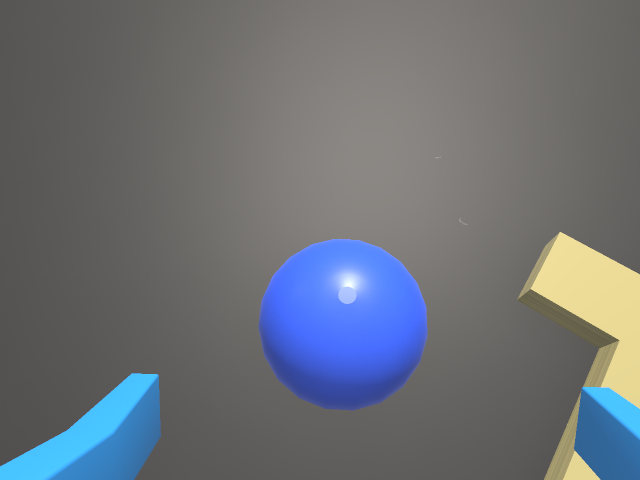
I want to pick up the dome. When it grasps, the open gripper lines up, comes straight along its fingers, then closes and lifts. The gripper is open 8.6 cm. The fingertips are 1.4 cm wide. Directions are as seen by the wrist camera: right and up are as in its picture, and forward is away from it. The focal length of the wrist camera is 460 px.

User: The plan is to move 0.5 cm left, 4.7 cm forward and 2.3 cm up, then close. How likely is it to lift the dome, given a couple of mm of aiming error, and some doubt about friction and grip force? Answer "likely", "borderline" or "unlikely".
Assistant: borderline
